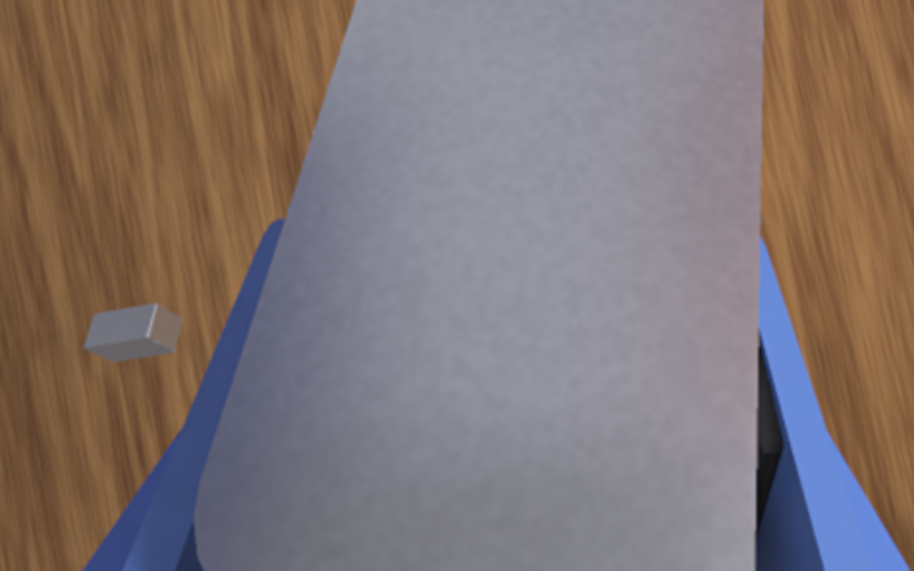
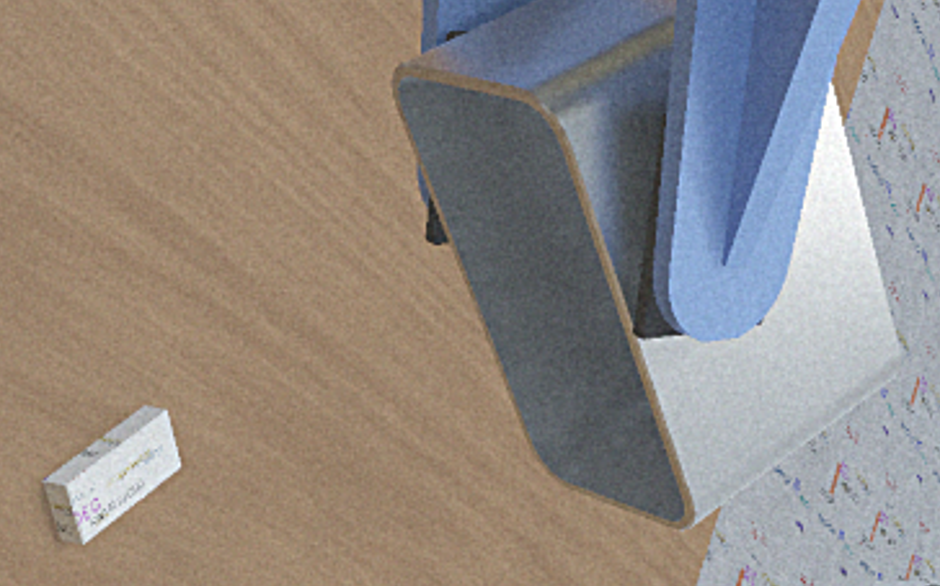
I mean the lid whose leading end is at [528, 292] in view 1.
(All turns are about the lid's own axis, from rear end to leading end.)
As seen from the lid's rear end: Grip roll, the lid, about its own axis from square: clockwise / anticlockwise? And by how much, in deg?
8° clockwise
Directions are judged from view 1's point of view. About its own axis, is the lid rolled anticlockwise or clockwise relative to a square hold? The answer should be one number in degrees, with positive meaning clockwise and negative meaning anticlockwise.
+8
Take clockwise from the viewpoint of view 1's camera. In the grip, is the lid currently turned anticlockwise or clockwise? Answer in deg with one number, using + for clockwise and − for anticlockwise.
+8
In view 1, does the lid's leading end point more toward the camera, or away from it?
Away
